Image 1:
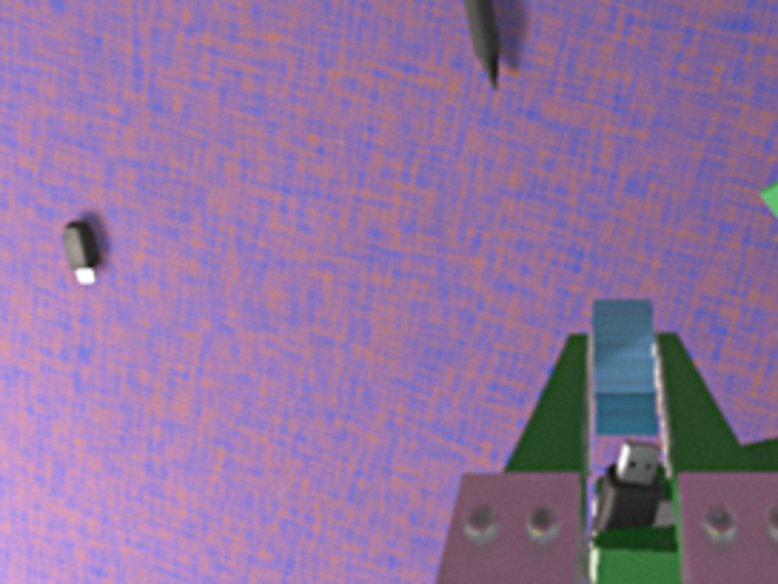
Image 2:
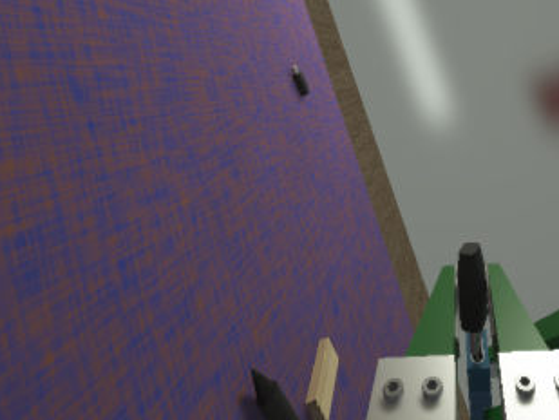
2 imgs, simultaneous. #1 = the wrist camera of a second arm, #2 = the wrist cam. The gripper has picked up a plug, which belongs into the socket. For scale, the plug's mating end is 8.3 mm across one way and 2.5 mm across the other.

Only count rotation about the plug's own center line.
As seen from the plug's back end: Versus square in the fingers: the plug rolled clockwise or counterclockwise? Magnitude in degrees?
Clockwise, 15°
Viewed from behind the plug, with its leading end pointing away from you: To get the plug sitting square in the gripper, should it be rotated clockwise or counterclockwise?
Counterclockwise
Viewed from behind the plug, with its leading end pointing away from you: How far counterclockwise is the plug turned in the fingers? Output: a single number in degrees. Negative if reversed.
-15
